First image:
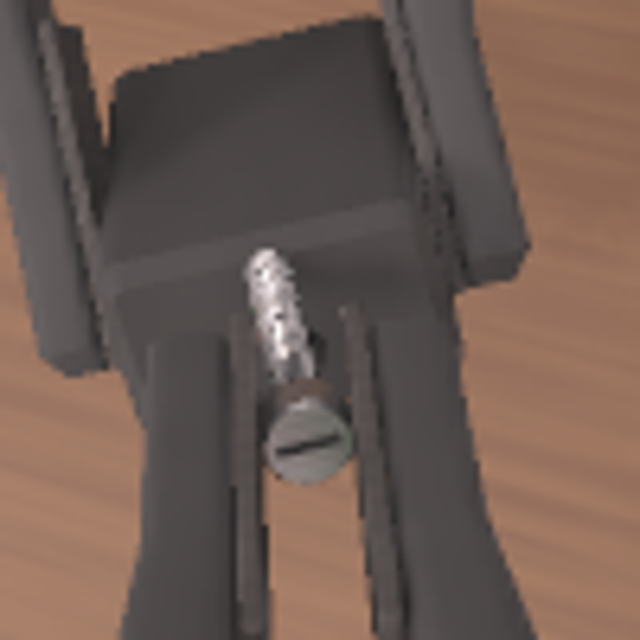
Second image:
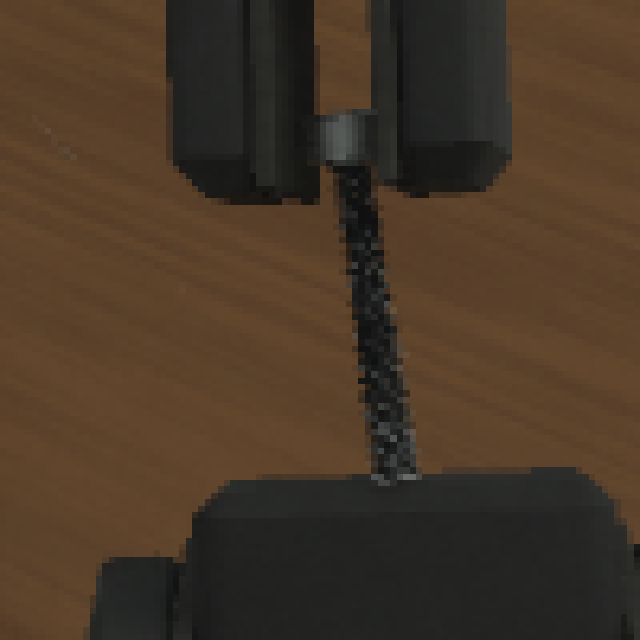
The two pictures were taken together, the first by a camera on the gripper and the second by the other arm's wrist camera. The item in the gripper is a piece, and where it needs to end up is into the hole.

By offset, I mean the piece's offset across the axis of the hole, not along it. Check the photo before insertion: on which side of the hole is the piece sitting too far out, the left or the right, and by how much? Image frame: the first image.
The left, 2.1 mm

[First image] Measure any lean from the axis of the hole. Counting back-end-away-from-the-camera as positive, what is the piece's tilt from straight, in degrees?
-4 degrees

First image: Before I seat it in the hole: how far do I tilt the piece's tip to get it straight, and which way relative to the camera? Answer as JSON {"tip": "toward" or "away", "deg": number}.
{"tip": "toward", "deg": 4}

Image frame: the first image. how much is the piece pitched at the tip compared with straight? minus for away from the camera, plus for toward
-4°

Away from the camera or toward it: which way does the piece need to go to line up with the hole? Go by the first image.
away

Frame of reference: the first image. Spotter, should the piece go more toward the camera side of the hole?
No

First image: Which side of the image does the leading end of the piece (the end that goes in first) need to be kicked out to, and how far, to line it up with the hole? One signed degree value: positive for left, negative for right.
-5°

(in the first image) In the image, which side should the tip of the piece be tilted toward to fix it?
Right

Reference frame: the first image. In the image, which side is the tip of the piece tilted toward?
Left
